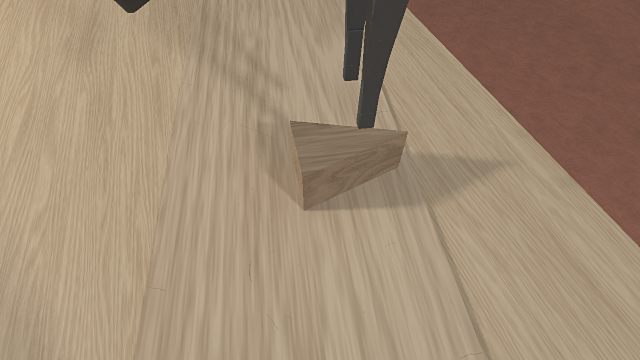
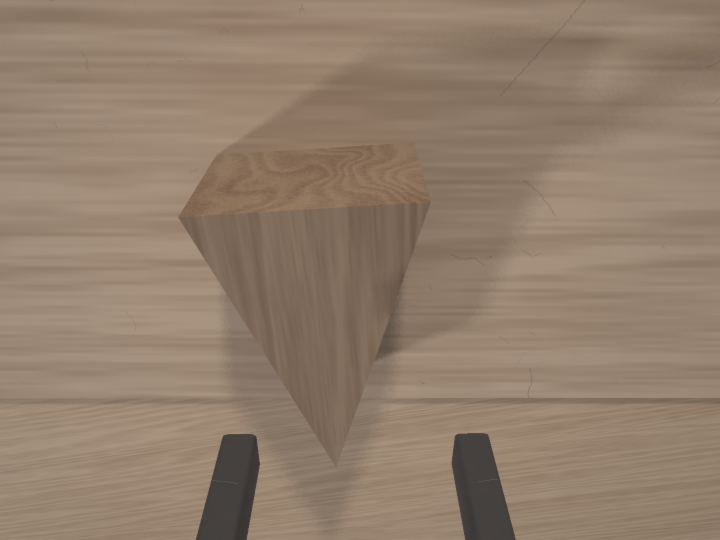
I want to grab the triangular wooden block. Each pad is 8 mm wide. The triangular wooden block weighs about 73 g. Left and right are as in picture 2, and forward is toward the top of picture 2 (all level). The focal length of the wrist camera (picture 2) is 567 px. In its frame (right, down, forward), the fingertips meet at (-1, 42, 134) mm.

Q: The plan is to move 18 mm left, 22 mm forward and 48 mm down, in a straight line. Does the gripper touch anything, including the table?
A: Yes.
